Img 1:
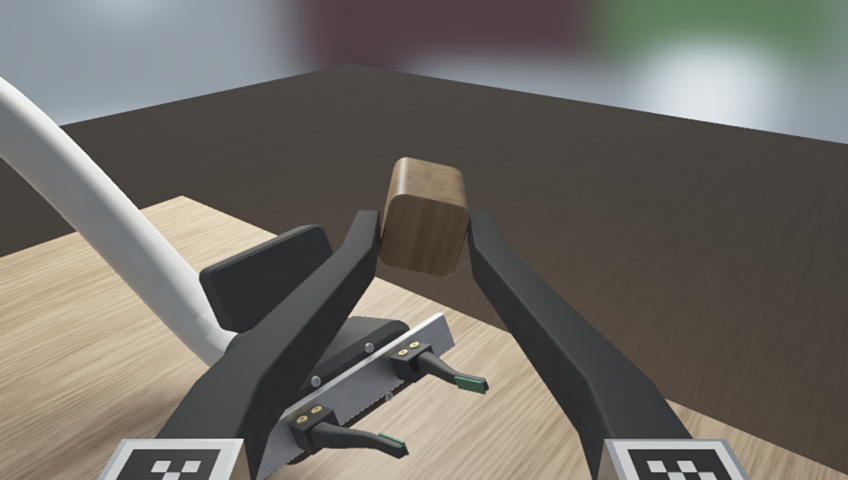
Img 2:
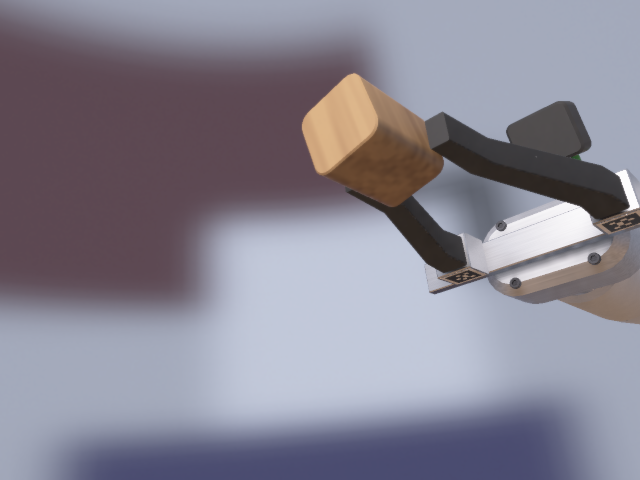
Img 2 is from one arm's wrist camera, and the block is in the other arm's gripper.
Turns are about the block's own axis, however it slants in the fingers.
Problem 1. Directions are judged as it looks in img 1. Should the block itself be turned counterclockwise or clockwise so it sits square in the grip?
counterclockwise

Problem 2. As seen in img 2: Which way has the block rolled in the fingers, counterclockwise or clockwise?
counterclockwise

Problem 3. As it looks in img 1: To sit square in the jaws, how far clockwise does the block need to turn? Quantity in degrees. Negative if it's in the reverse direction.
-13.0
